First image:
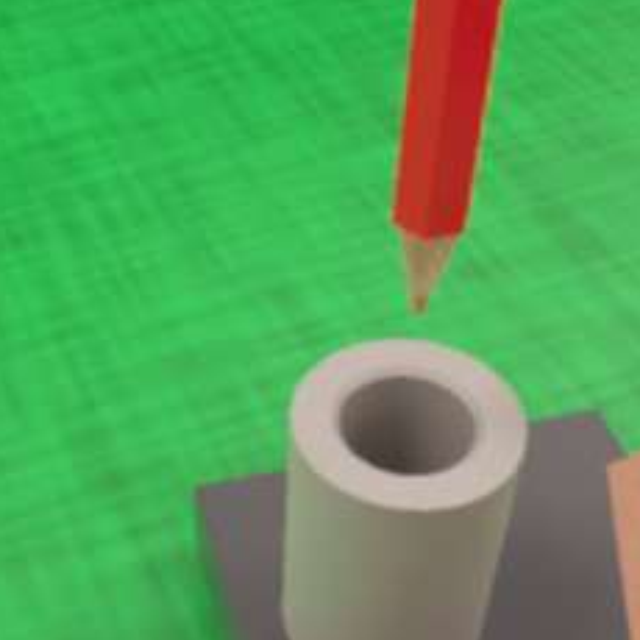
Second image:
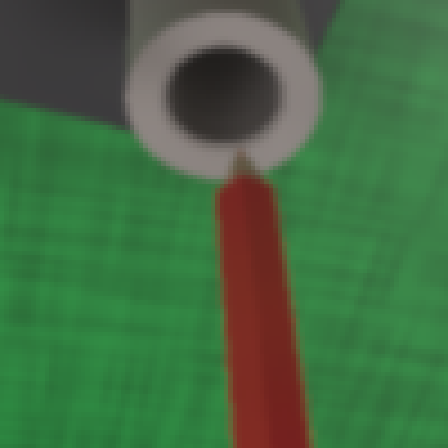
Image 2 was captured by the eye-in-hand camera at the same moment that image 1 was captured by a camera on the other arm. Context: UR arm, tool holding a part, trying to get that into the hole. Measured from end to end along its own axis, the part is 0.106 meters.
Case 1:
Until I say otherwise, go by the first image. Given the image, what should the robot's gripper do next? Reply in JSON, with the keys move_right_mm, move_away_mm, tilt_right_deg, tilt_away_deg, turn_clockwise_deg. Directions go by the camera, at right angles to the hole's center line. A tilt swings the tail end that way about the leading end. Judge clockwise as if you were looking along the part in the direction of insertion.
{"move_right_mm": 0.4, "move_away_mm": 1.2, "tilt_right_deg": 0, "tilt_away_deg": 0, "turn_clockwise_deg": 0}
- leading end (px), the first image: [417, 313]
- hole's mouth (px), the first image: [407, 419]
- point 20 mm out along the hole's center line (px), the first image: [427, 273]
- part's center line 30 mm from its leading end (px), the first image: [455, 29]
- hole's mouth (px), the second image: [224, 98]
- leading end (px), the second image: [240, 152]
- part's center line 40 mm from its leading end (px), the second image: [264, 358]
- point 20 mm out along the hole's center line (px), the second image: [232, 172]
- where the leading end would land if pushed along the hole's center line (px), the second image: [233, 94]
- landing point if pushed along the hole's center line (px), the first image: [402, 427]
